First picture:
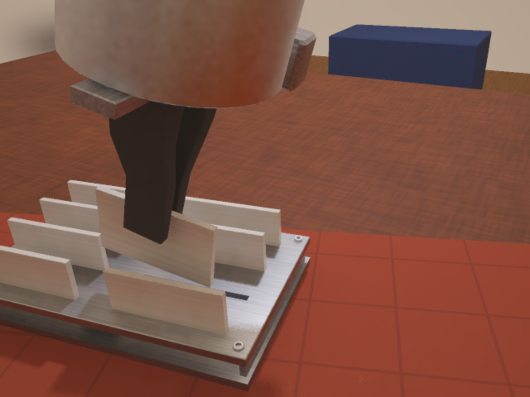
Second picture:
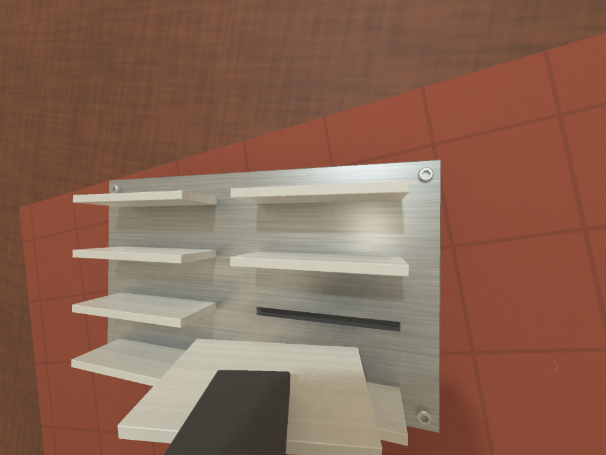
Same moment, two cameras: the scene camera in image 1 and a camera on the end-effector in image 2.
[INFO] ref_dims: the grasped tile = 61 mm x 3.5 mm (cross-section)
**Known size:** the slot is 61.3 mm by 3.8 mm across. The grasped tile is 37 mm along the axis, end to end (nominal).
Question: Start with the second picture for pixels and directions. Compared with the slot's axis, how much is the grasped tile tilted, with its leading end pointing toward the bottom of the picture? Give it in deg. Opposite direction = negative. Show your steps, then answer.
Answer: Leading end at [275, 347]
10 mm back along its center line: [269, 364]
If it were straight, that would be at [264, 360]
The difference has a component of 3.2 px toward the bottom of the picture
At about 2.98 px/mm, that's 3.2 / 2.98 = 1.1 mm
Its rear end leans asin(1.1 / 10) = 6° that way, so its leading end points toward the top of the picture
Answer: -6
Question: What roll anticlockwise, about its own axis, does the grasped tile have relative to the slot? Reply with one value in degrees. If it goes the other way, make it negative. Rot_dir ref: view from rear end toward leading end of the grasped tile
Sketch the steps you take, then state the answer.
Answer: Across its leading end, its midline runs from [197, 342] to [357, 351]
Matched to the slot, that would run from [197, 344] to [357, 350]
So it's rolled about 1° clockwise
Answer: -1
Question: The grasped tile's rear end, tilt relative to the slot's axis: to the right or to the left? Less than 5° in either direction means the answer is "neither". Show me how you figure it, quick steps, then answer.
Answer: Leading end at [275, 347]
10 mm back along its center line: [269, 364]
If it were straight, that would be at [264, 360]
The difference has a component of 5.4 px to the right
At about 2.77 px/mm, that's 5.4 / 2.77 = 1.9 mm
Its rear end leans asin(1.9 / 10) = 11° that way, so its leading end points to the left
Answer: Right
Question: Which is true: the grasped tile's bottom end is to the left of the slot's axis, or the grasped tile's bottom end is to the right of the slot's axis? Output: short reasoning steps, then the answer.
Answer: Leading end at [275, 347], slot at [322, 318]
Gap along the axis ≈ 15.5 mm
Pushed straight in, it lands at [288, 330]
Its miss has a component of 33.9 px to the left
Scale that way ≈ 2.26 px/mm
Offset = 33.9 / 2.26 = 15.0 mm
Answer: Left
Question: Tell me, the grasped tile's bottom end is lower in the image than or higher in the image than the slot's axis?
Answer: Lower
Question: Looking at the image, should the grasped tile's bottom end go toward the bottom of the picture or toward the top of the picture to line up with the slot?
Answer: Up
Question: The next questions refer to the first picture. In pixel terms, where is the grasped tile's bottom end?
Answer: [156, 264]
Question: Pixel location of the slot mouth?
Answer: [192, 287]
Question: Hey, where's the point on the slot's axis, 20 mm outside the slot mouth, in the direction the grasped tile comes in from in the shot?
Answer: [188, 254]
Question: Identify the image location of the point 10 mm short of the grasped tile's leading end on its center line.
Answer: [155, 250]
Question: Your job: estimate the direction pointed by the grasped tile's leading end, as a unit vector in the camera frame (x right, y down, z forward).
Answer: [-0.11, 0.79, 0.60]
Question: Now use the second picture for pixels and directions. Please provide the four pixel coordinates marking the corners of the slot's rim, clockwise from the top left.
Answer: [256, 306], [400, 322], [400, 331], [256, 315]
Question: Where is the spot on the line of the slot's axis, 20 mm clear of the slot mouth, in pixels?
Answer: [311, 339]
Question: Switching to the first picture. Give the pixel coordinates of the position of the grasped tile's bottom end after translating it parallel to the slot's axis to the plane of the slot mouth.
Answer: [160, 289]
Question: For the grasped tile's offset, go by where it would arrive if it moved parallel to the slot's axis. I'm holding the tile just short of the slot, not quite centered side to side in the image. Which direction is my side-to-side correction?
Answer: Rightward.
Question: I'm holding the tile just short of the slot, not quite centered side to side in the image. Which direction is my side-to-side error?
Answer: Leftward.
